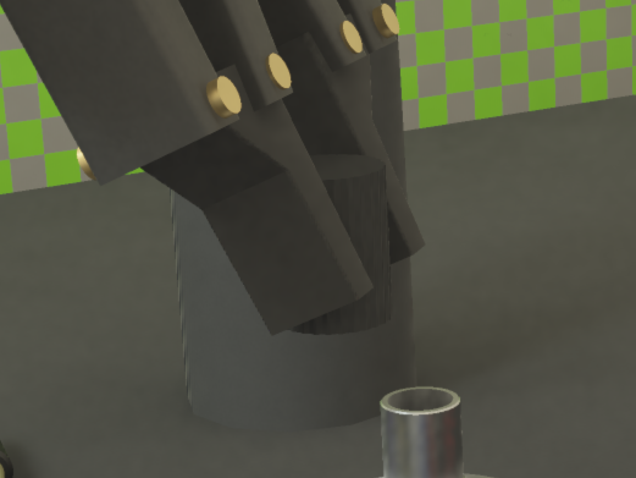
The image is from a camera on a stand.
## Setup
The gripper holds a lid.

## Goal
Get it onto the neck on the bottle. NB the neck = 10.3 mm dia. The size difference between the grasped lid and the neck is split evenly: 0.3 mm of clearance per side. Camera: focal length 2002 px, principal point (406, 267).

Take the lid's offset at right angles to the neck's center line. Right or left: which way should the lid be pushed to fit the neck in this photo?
It should be pushed to the right.
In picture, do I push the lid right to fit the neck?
Yes
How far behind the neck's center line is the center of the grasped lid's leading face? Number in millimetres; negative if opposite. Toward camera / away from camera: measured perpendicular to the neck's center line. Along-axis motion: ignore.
4.7
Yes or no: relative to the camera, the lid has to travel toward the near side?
Yes
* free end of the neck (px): (420, 399)
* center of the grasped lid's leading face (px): (334, 317)
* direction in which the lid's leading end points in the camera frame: [0.04, 0.96, 0.27]
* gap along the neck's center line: 10.1 mm
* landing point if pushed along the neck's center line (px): (338, 391)
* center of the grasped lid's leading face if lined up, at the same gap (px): (416, 323)
